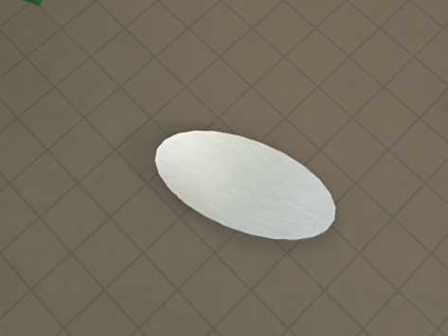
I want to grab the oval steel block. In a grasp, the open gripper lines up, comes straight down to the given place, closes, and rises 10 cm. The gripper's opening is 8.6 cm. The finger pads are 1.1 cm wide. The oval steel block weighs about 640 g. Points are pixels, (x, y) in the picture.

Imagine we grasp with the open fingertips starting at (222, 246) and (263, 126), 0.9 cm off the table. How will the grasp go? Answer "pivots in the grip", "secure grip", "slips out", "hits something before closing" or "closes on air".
secure grip
